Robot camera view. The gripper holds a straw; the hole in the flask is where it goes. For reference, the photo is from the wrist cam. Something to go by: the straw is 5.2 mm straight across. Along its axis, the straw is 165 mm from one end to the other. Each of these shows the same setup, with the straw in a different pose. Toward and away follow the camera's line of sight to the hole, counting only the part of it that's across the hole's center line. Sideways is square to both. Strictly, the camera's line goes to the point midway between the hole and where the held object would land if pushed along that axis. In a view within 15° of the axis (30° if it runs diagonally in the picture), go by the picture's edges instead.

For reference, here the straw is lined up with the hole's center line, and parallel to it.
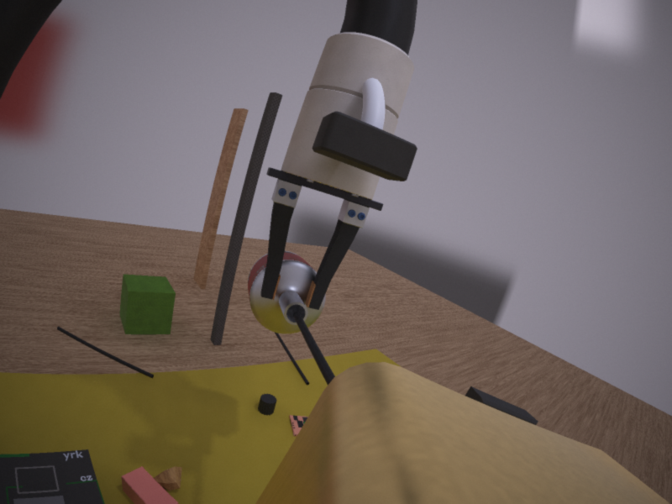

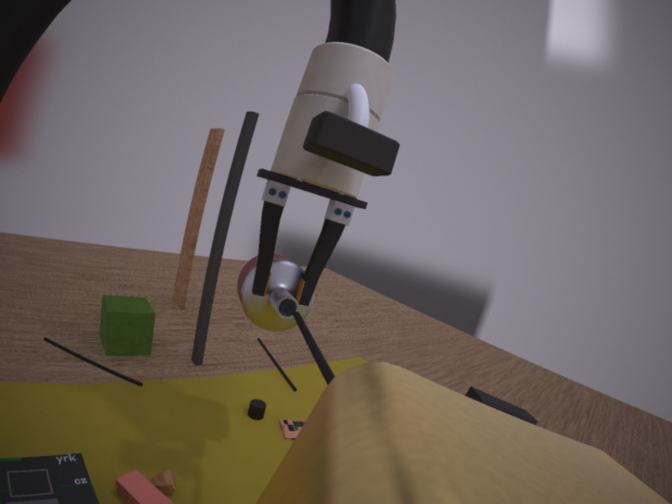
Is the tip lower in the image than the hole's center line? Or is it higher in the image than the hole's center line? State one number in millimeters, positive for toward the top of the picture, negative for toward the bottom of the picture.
-2.1
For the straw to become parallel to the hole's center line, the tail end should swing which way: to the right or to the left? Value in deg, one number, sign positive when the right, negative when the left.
4
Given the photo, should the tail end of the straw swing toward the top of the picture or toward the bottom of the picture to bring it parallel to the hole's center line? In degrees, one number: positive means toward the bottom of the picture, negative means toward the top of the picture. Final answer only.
-3
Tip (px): (296, 314)
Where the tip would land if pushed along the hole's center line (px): (292, 310)
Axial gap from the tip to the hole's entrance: 13.7 mm

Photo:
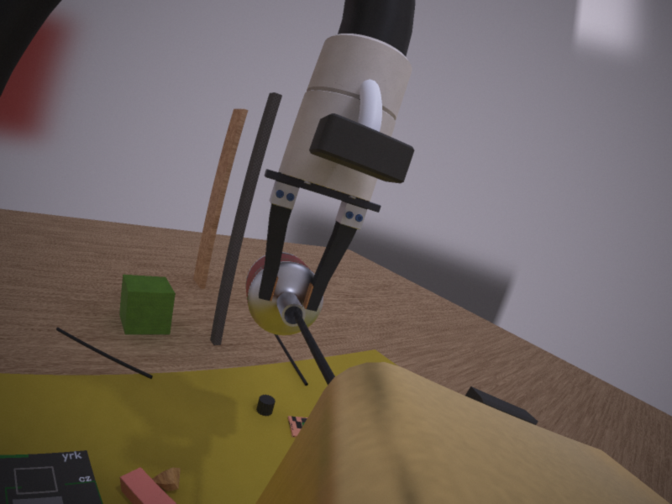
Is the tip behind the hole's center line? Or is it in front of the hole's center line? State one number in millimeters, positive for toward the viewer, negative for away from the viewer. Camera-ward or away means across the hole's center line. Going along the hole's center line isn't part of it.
0.3
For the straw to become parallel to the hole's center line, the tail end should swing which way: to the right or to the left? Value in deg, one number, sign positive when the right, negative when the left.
0
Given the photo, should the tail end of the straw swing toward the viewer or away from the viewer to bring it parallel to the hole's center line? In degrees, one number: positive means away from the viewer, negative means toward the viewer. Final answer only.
0
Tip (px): (296, 315)
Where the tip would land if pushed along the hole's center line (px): (296, 313)
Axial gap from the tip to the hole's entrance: 3.1 mm

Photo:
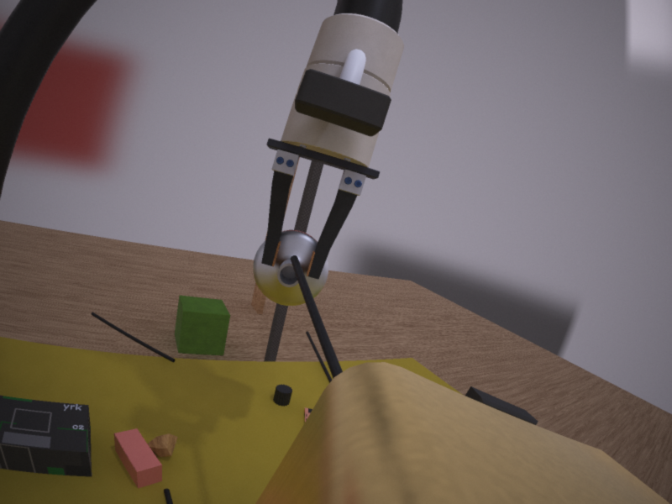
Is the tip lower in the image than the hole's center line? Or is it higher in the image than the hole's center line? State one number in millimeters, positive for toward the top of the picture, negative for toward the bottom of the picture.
14.2
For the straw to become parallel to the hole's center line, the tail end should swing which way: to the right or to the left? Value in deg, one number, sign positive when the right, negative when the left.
-11
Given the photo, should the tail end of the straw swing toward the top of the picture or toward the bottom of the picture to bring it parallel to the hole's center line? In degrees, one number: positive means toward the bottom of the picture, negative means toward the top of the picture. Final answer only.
-25
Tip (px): (294, 258)
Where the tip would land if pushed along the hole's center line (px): (294, 255)
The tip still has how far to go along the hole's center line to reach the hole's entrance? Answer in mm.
Unclear from nearly end-on: about 12 to 40 mm. A side view would help.

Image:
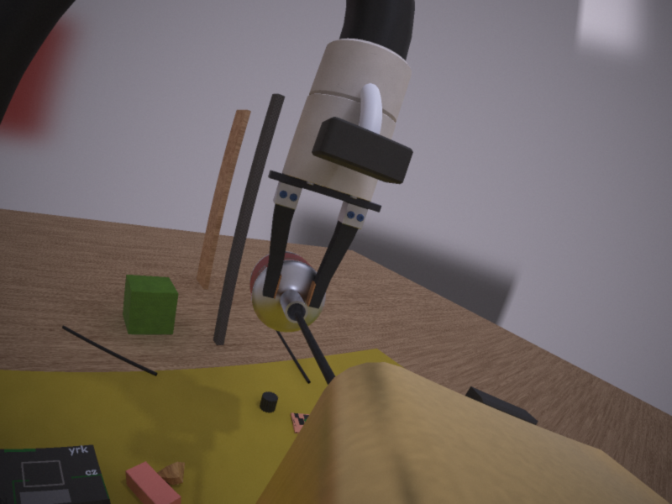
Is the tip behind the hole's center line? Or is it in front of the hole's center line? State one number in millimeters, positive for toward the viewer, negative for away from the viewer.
1.5
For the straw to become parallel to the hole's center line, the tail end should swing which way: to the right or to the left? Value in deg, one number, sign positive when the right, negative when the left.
0
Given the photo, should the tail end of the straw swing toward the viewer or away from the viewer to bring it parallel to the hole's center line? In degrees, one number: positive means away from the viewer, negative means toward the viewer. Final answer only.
0
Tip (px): (297, 315)
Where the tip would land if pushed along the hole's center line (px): (295, 310)
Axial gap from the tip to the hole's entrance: 10.8 mm

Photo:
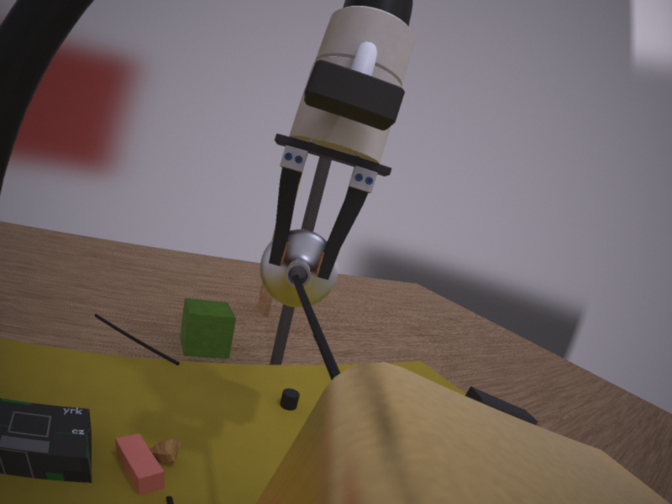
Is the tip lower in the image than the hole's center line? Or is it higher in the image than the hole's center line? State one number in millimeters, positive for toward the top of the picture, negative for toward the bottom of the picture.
-1.0
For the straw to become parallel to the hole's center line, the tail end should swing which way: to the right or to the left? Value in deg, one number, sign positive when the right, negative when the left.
-11
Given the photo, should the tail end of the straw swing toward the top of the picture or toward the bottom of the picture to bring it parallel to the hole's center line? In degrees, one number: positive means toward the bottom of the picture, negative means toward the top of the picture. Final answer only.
-19
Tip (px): (295, 277)
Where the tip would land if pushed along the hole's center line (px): (296, 276)
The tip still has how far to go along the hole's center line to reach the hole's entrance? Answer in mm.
Unclear from nearly end-on: about 0 to 23 mm. A side view would help.

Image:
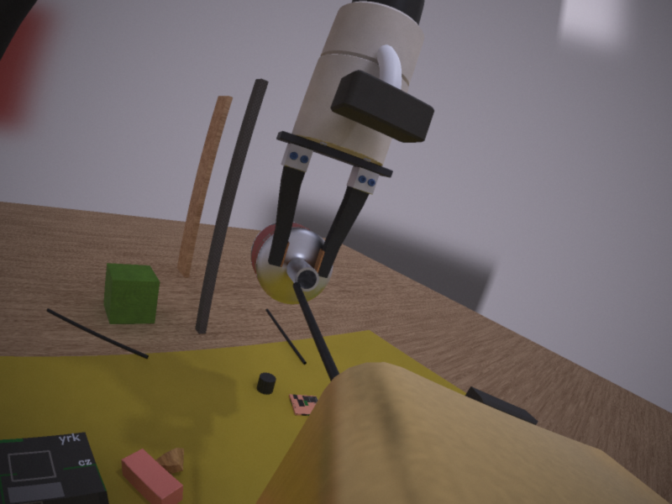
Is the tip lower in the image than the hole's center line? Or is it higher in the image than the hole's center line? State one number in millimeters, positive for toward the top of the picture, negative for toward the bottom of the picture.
-2.9
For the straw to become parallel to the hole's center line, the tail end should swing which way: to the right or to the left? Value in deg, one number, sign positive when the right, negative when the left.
3
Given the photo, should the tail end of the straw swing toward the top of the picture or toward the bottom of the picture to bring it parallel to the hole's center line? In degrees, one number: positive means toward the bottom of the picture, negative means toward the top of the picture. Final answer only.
-9
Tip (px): (296, 285)
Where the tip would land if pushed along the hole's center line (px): (295, 284)
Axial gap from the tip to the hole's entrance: 2.5 mm

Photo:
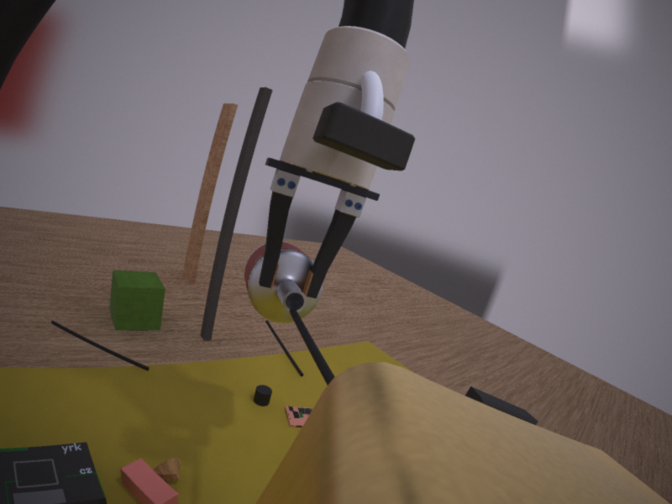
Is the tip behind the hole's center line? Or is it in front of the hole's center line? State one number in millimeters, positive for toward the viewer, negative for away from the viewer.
-2.2
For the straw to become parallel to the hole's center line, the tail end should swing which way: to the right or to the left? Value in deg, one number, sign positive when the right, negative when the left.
1
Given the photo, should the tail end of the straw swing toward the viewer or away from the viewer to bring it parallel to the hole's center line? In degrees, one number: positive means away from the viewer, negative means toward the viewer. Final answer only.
0
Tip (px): (292, 311)
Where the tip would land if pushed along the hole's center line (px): (290, 307)
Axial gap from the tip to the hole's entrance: 8.8 mm
